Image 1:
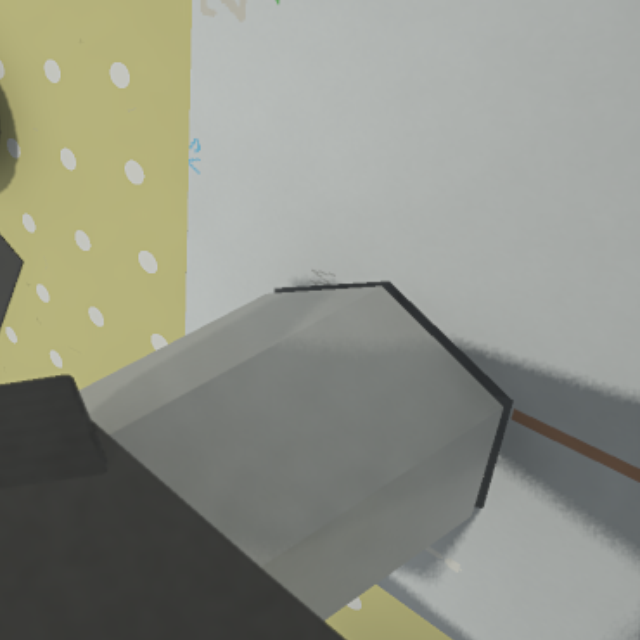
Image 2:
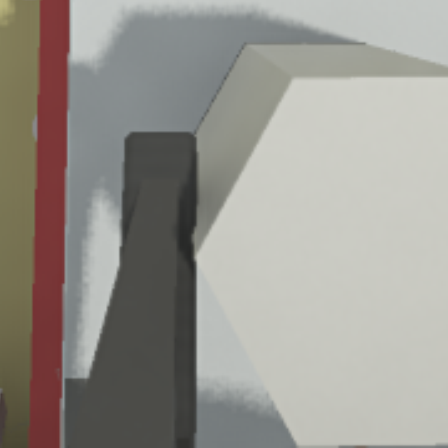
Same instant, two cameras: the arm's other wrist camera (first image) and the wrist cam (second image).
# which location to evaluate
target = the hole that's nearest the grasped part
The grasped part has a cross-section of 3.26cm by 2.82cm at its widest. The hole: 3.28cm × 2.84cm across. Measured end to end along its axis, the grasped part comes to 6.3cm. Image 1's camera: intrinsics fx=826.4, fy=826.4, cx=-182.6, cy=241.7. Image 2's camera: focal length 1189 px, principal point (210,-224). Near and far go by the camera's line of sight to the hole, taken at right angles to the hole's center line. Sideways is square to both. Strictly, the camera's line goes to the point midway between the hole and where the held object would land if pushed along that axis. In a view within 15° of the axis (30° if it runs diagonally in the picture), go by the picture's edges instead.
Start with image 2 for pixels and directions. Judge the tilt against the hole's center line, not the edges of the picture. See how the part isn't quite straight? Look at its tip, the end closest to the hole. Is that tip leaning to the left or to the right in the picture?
Left
